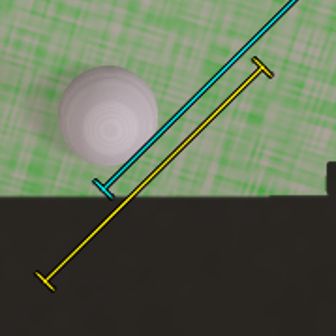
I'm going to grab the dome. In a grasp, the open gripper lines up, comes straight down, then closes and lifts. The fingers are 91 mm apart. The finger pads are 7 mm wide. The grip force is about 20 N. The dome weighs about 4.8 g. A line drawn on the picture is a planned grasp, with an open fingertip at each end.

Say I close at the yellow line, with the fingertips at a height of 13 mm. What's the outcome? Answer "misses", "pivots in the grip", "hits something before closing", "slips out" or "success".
misses
